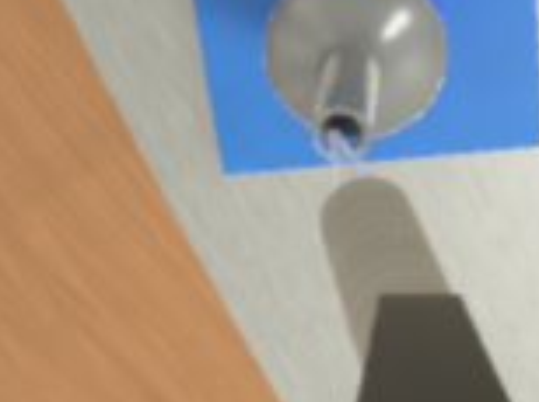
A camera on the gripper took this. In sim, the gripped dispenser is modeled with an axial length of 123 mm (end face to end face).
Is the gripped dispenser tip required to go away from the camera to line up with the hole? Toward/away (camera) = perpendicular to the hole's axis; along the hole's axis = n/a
yes

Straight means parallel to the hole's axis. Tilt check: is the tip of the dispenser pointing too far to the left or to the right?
left
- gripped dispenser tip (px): (333, 133)
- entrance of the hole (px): (340, 134)
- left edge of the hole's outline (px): (317, 130)
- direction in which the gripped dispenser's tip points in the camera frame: [-0.21, -0.38, 0.90]
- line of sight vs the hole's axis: 23°
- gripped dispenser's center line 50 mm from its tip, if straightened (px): (316, 225)
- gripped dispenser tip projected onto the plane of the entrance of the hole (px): (335, 120)
